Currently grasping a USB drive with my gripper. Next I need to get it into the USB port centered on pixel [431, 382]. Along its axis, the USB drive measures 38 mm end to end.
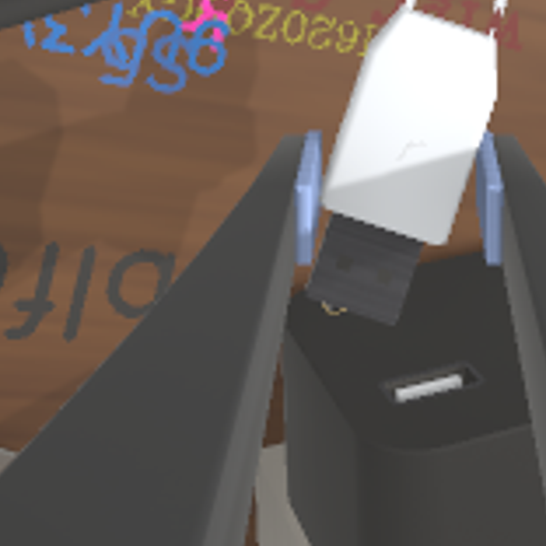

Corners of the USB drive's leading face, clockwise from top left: x=306, y=285, x=394, y=314, x=395, y=327, x=304, y=297
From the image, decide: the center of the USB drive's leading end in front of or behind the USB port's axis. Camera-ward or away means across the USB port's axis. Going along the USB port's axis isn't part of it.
In front
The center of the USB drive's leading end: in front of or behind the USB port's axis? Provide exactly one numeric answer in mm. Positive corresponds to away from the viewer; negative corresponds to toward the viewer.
-9.8
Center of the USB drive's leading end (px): x=350, y=306
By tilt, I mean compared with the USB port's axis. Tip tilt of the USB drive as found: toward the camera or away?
As found, the tip is tilted 7° toward the camera.
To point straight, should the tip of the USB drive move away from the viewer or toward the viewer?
away
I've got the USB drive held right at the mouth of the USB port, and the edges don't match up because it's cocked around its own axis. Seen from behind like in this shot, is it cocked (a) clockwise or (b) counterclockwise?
a
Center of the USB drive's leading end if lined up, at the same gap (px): x=429, y=269
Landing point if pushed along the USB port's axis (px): x=353, y=426
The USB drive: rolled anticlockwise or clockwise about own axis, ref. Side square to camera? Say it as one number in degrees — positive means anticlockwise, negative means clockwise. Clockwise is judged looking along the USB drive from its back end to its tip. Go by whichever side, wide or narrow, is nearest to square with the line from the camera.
5
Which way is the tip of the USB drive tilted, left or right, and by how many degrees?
Left, 20 degrees
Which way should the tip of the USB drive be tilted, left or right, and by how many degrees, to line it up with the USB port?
Right, 20 degrees
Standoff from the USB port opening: 16.6 mm
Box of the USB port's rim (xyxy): [383, 364, 479, 402]
